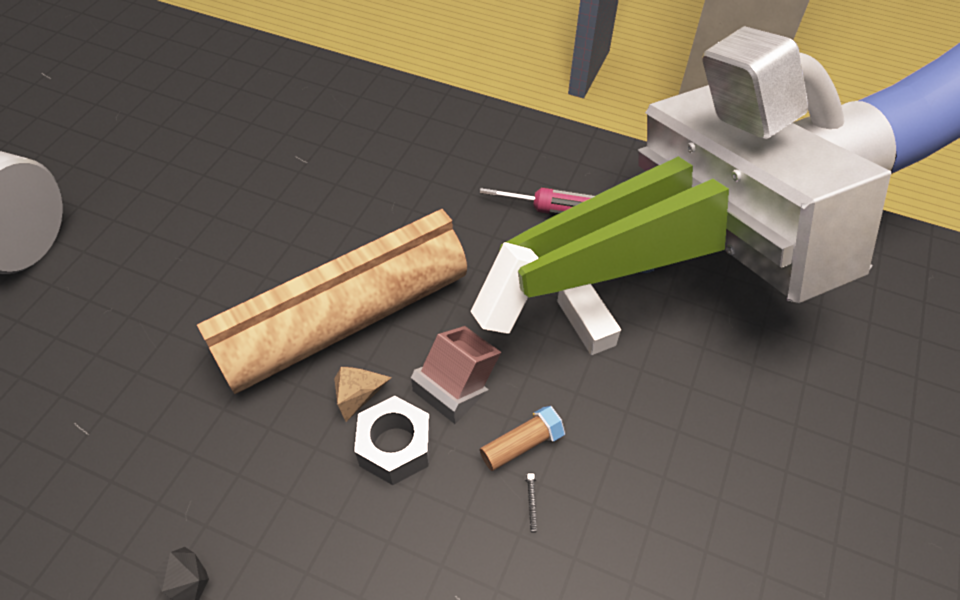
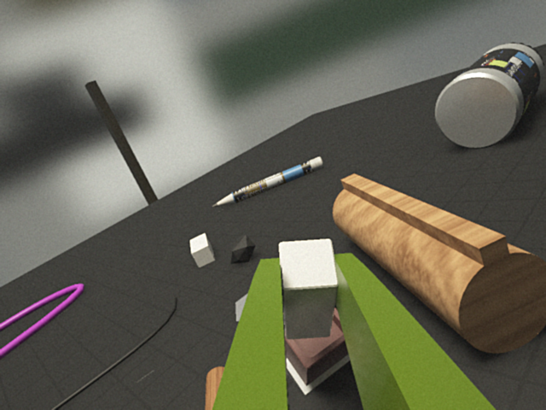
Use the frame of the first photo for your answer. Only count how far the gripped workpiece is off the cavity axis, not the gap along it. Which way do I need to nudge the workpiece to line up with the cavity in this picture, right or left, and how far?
Left, 4 mm
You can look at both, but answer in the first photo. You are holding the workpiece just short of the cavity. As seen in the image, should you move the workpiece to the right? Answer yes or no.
No
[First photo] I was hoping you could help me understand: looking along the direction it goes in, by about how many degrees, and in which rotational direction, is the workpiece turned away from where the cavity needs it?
31° clockwise
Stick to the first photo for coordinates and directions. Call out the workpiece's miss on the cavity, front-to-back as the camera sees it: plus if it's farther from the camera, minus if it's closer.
-1 mm
